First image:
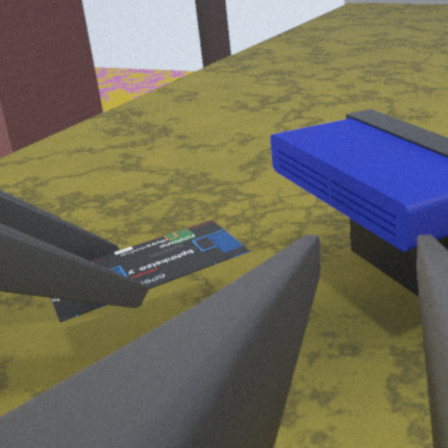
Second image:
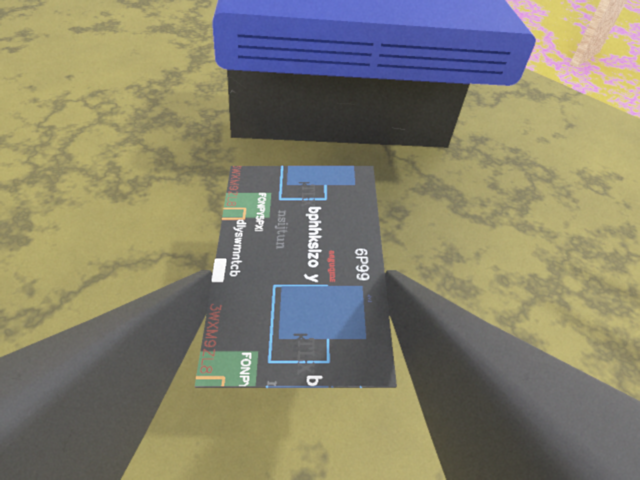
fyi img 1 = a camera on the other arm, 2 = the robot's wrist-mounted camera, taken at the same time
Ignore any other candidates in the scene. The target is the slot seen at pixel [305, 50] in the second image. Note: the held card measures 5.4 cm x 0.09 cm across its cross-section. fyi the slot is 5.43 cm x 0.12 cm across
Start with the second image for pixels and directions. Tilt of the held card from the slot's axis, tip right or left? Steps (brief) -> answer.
Tip at (302, 166)
50 mm back along its center line: (298, 275)
If it were straight, that would be at (304, 267)
The difference has a component of 6.2 px left
At about 3.22 px/mm, that's 6.2 / 3.22 = 1.9 mm
Its back end leans asin(1.9 / 50) = 2° that way, so its tip points right
Answer: right
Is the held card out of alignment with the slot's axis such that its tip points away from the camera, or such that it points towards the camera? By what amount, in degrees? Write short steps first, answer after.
If it were straight, the held card would be seen about 38° from end-on
It's seen about 43° from end-on
Its back end leans 43 - 38 = 5° away from the camera, so its tip points towards the camera
Answer: towards, 5 deg
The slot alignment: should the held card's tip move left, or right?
right
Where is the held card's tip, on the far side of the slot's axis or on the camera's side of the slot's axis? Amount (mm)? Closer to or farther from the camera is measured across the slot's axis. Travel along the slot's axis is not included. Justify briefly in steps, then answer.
The second image: tip at (302, 166), slot at (305, 50)
The first image: tip at (229, 234), slot at (302, 171)
Let g be the gap along the axis, d the offset away from the second image's camera, and s the offset to the right in the second image
s ≈ -3.0 mm
In the second image it looks 40.8 mm out along the axis: 0.43 g + 0.9 d + 0.02 s = 40.8
In the first image it looks 43.9 mm out along the axis: 0.9 g + 0.13 d - 0.41 s = 43.9
Solving: g = 43.9 mm, d = 24.4 mm
Answer: far side, 24.4 mm
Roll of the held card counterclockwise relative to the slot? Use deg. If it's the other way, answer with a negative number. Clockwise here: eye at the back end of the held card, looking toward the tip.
5
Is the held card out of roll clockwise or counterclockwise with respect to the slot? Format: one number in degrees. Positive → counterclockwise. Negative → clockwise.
5
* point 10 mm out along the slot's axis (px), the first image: (285, 176)
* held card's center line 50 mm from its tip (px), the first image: (131, 269)
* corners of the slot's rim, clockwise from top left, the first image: (279, 157), (327, 185), (327, 187), (279, 159)
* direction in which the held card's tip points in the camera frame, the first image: [0.82, -0.30, 0.49]
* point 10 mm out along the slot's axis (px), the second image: (306, 62)
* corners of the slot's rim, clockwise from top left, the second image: (240, 45), (369, 53), (368, 56), (240, 48)
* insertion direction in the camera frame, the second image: [-0.04, -0.73, 0.69]
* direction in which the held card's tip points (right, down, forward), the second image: [0.00, -0.78, 0.63]
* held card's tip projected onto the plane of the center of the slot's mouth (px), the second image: (300, 104)
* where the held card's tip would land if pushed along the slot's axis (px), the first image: (304, 213)
